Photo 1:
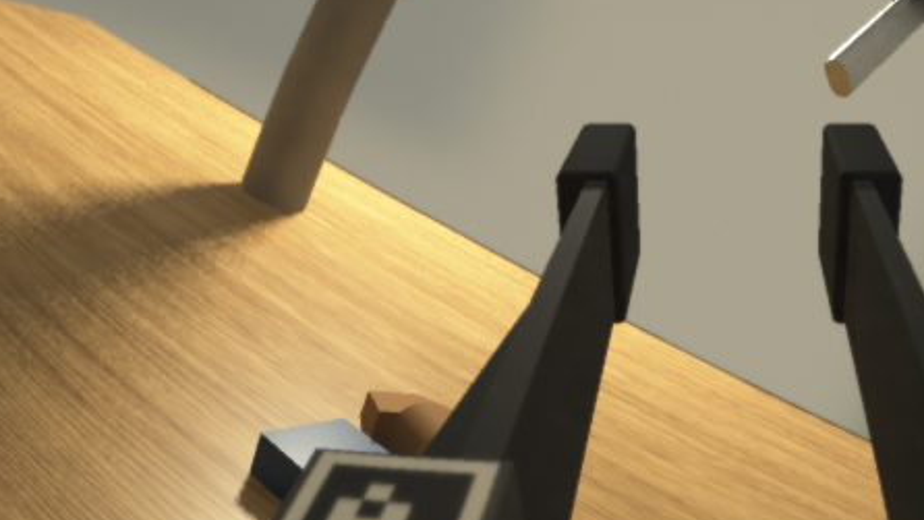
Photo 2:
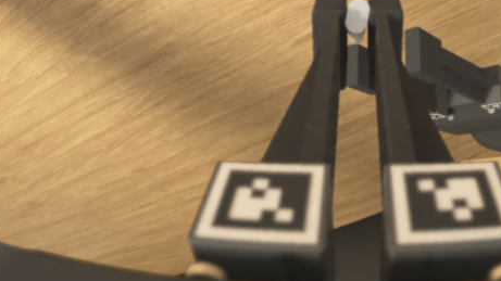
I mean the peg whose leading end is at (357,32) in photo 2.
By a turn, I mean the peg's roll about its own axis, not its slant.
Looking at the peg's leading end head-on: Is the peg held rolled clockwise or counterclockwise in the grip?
Counterclockwise
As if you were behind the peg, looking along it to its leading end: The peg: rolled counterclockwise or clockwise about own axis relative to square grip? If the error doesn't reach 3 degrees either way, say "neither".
Clockwise
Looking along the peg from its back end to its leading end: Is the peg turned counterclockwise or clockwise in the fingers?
Clockwise
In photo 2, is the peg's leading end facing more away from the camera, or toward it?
Away
